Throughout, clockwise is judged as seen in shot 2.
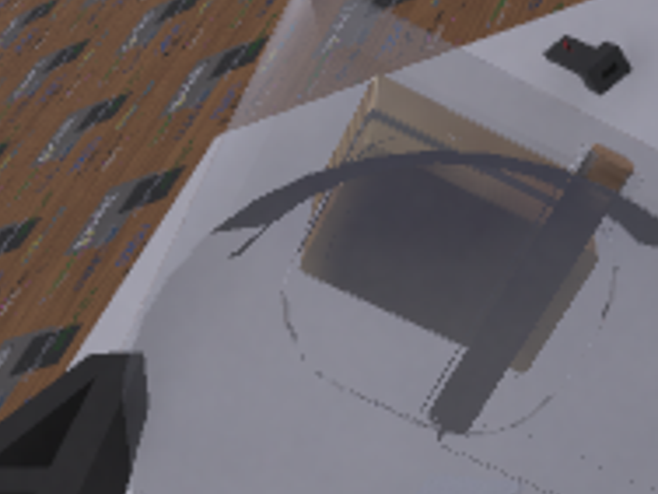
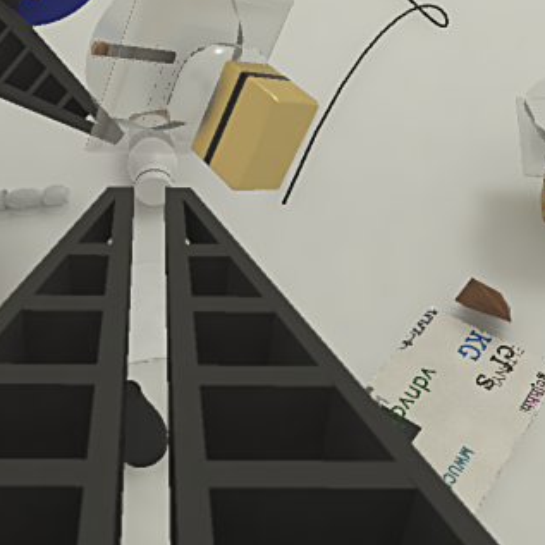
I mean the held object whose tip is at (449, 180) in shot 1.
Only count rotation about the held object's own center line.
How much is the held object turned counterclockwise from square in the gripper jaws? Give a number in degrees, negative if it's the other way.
27
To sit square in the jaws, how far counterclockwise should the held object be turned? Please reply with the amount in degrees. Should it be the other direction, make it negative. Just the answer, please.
-27
